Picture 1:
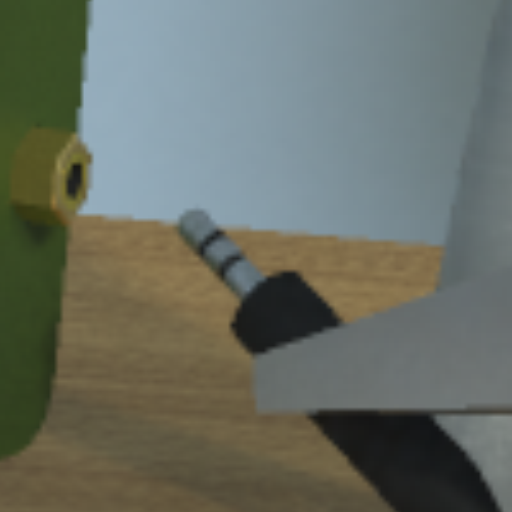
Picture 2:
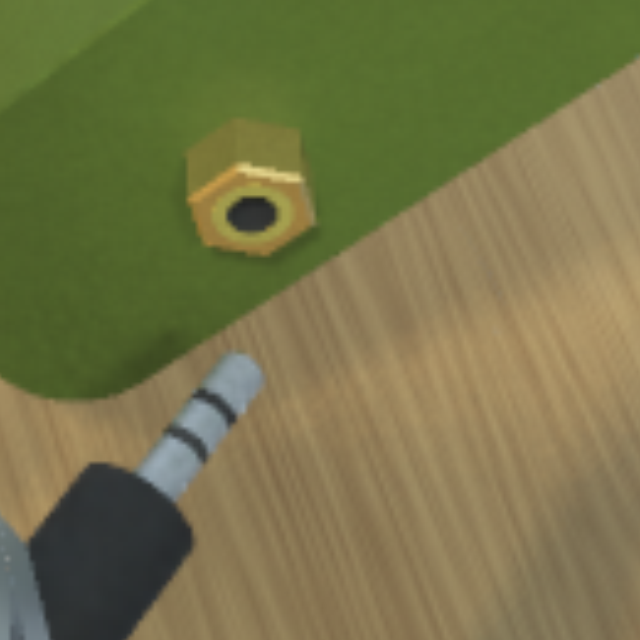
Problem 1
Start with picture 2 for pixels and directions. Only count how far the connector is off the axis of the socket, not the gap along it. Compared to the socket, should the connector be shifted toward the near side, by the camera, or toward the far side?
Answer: Toward the near side, 2.0 mm.
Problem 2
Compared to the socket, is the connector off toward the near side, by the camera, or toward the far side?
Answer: Toward the far side, 2.0 mm.
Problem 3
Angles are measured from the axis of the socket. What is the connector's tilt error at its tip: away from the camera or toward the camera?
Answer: The tip is off by 5° toward the camera.
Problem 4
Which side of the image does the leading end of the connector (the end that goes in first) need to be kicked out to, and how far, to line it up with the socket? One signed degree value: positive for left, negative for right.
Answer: 34°
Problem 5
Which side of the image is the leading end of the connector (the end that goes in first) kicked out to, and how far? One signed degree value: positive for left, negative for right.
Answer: -34°
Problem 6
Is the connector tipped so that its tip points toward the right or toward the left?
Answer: Its tip points toward the right.
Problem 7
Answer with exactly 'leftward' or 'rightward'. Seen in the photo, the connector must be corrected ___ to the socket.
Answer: rightward
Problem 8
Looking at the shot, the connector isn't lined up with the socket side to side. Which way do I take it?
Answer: Right
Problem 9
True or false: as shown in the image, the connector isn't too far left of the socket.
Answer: False
